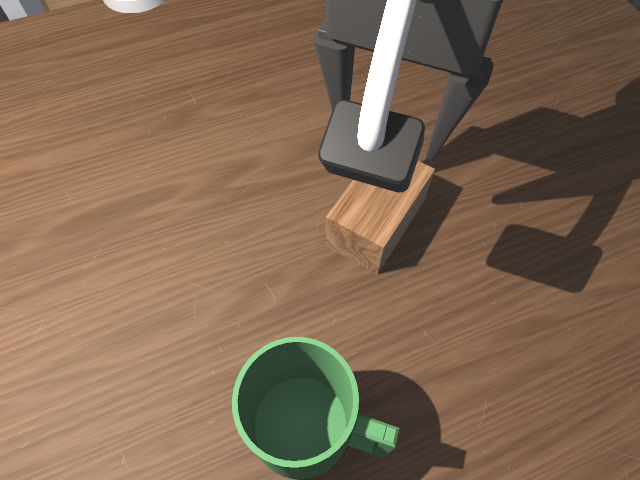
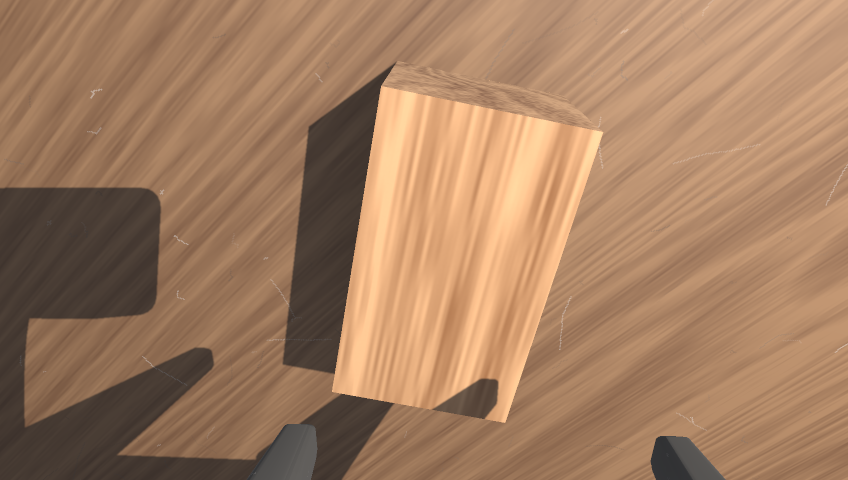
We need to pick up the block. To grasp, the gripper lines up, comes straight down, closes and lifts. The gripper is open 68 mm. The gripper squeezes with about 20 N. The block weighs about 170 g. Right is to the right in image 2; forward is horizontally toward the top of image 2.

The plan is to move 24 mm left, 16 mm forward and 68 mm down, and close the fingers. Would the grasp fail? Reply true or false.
true

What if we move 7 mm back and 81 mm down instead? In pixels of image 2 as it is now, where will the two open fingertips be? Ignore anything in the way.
[367, 279] and [567, 284]

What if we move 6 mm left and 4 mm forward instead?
[284, 424] and [624, 435]

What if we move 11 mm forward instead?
[310, 397] and [661, 408]
